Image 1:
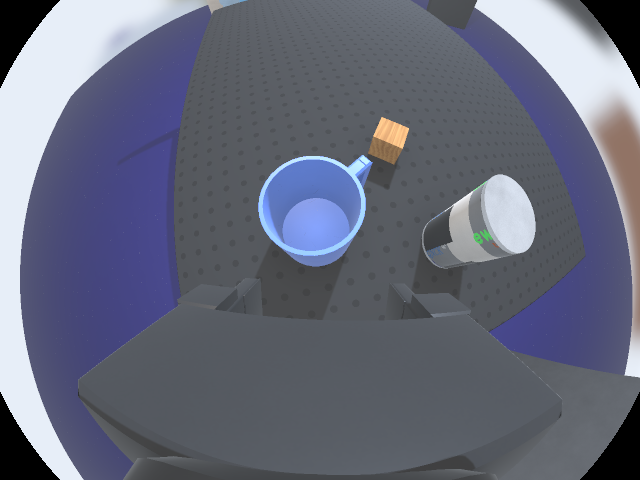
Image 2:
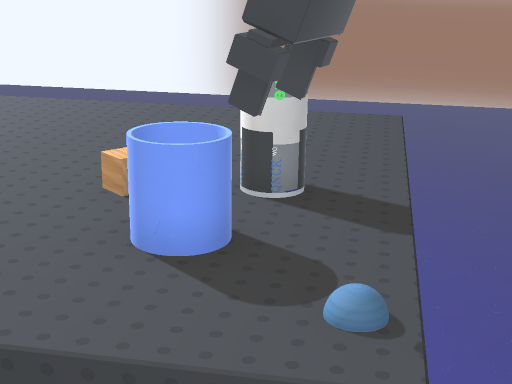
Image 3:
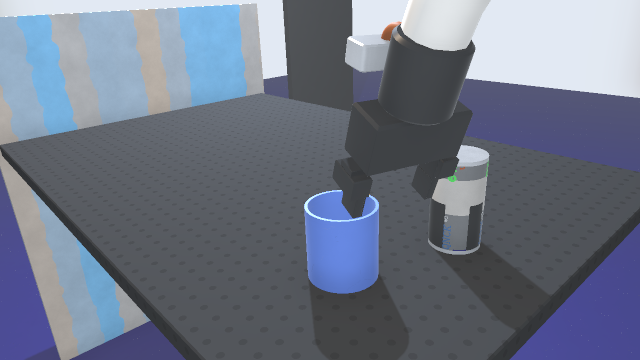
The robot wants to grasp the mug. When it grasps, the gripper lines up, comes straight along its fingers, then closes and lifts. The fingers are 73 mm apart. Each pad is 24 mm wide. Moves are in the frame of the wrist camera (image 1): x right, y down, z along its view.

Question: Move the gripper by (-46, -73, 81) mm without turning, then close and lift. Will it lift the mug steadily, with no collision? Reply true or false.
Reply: true

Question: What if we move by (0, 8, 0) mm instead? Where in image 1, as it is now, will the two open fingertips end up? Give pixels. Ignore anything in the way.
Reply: (262, 310) and (386, 315)

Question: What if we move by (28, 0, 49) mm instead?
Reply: (311, 282) and (401, 284)
